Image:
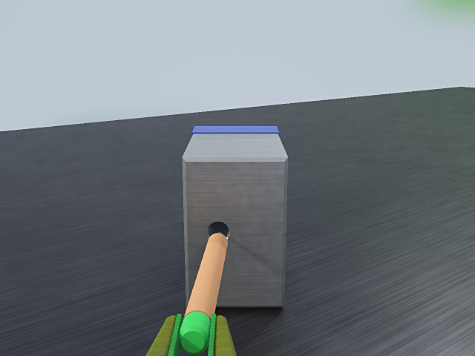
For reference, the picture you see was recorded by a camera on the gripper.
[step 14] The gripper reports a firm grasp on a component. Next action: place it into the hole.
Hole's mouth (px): x=218, y=231
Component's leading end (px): x=220, y=232
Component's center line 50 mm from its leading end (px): x=209, y=274
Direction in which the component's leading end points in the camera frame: [0.04, -0.18, 0.98]
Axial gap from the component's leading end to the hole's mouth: 0.2 mm
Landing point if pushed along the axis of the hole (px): x=220, y=232

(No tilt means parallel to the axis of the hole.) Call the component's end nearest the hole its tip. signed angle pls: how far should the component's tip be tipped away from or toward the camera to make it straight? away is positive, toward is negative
-4°

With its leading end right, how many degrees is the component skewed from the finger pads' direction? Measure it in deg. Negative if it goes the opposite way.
2

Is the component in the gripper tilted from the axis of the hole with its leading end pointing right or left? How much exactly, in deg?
Right, 3 degrees

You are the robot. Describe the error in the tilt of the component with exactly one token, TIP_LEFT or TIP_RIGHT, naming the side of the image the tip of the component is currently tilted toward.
TIP_RIGHT
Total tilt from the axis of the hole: 5 degrees
